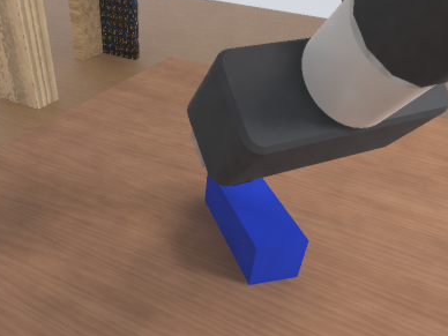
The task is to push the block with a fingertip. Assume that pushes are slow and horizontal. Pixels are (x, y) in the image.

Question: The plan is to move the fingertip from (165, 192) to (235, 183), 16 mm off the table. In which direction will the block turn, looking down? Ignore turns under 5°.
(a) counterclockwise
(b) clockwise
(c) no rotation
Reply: b
